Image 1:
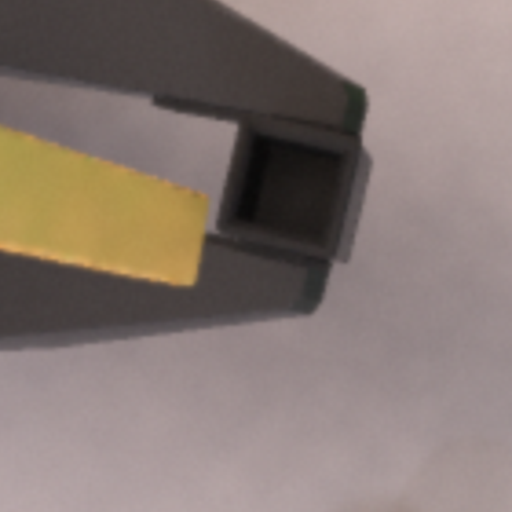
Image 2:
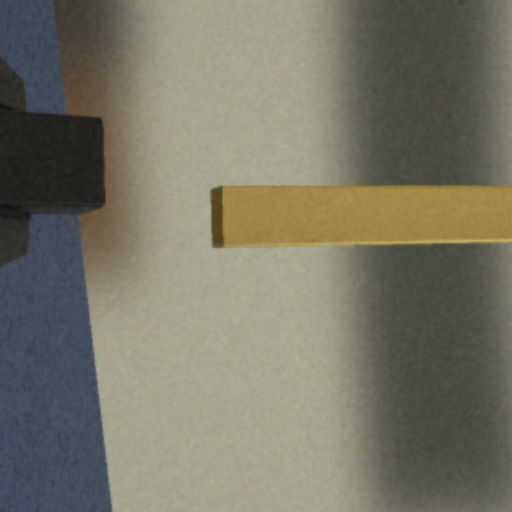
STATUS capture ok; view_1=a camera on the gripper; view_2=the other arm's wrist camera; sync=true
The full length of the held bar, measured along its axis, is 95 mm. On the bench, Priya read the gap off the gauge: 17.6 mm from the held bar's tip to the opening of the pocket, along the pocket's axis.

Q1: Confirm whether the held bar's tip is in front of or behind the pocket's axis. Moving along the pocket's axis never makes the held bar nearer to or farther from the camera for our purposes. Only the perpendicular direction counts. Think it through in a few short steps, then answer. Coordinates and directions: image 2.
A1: Tip at (216, 217), pocket at (92, 167)
Gap along the axis ≈ 17.6 mm
Pushed straight in, it lands at (113, 215)
Its miss has a component of 21.5 px toward the viewer
Scale that way ≈ 1.86 px/mm
Offset = 21.5 / 1.86 = 11.6 mm
So: In front

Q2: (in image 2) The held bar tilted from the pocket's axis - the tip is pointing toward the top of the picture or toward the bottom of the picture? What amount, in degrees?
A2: Down, 2 degrees

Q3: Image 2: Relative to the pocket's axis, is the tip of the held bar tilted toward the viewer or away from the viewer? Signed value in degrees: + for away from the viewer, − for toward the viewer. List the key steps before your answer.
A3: Tip at (216, 217)
50 mm back along its center line: (488, 214)
If it were straight, that would be at (455, 222)
The difference has a component of 37.2 px toward the viewer
At about 3.44 px/mm, that's 37.2 / 3.44 = 10.8 mm
Its tail end leans asin(10.8 / 50) = 12° that way, so its tip points away from the viewer
So: 12

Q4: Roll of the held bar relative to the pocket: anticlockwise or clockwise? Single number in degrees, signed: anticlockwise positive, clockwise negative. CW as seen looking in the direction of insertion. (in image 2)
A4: 3
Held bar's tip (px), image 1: (159, 233)
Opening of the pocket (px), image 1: (288, 185)
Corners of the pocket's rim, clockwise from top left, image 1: (254, 131), (342, 152), (321, 240), (234, 219)
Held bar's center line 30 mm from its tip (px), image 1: (43, 202)
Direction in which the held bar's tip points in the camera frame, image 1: [0.20, 0.00, 0.98]
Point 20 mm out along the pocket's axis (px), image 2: (204, 173)
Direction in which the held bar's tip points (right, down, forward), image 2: [-0.95, 0.03, -0.30]
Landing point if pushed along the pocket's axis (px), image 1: (182, 238)
